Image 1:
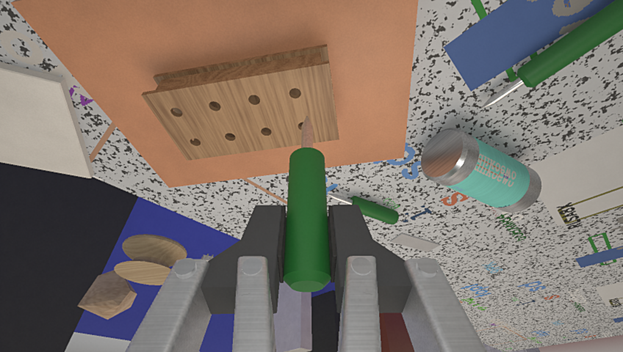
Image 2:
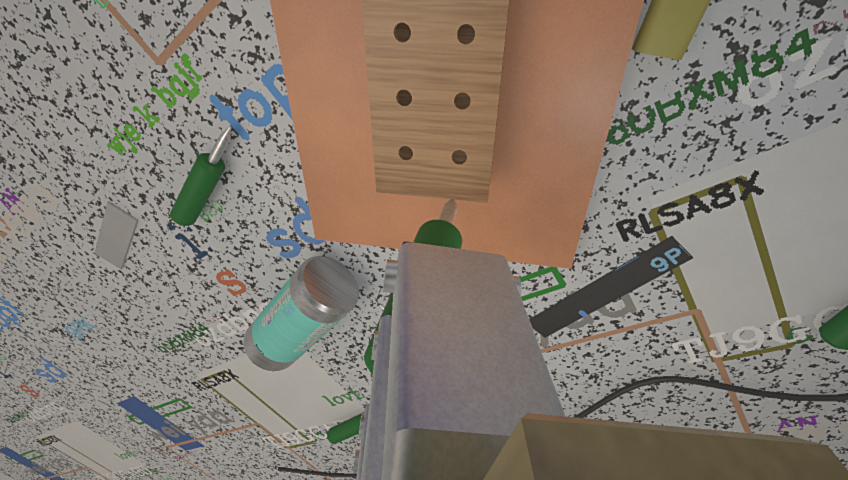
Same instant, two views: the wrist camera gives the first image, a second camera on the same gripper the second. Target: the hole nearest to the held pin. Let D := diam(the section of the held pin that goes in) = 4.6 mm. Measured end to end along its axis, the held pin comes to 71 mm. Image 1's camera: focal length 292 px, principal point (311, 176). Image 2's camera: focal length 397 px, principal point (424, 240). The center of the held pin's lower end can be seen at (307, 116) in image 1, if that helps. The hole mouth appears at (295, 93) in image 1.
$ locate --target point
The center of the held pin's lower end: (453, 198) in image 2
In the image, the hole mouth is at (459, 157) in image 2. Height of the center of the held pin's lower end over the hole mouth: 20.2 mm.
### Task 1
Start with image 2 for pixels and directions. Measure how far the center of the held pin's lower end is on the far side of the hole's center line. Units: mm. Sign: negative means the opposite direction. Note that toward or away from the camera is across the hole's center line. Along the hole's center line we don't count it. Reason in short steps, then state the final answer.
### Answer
Image 2: leading end at (453, 198), hole at (459, 157)
Image 1: leading end at (307, 116), hole at (295, 93)
Let g be the gap along the axis, d the offset away from image 2's camera, and s the offset to the right in image 2
s ≈ 2.0 mm
In image 2 it looks 13.1 mm out along the axis: 0.4 g + 0.92 d - 0.02 s = 13.1
In image 1 it looks 9.0 mm out along the axis: 0.54 g - 0.04 d - 0.84 s = 9.0
Solving: g = 20.2 mm, d = 5.5 mm
Answer: 5.5
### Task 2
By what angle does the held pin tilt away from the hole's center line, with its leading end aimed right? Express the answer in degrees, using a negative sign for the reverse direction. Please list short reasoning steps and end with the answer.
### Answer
Leading end at (453, 198)
20 mm back along its center line: (442, 230)
If it were straight, that would be at (444, 230)
The difference has a component of 2.2 px left
At about 3.46 px/mm, that's 2.2 / 3.46 = 0.6 mm
Its tail end leans asin(0.6 / 20) = 2° that way, so its leading end points right
Answer: 2
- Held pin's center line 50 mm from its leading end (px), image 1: (307, 219)
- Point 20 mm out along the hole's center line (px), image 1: (294, 119)
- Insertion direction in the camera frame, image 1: [-0.01, -0.75, 0.66]
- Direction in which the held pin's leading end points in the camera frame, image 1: [-0.01, -0.77, 0.64]
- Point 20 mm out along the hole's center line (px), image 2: (451, 181)
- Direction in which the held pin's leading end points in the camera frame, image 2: [0.22, -0.55, 0.81]
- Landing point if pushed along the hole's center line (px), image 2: (460, 172)
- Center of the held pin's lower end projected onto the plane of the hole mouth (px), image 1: (306, 89)
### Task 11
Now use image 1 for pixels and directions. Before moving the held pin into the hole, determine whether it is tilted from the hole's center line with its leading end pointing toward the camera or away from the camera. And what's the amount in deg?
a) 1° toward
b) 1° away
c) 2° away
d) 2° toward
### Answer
d
